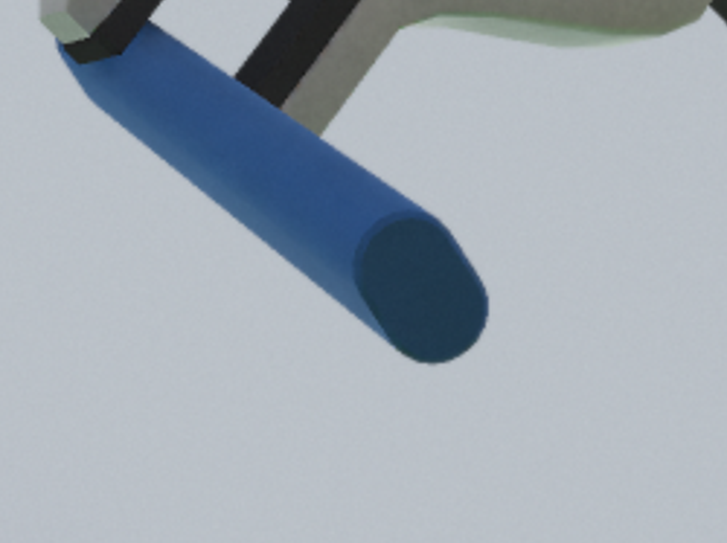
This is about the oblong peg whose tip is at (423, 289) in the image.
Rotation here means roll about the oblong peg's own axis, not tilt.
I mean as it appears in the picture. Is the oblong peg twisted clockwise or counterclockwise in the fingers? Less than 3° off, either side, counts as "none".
Clockwise
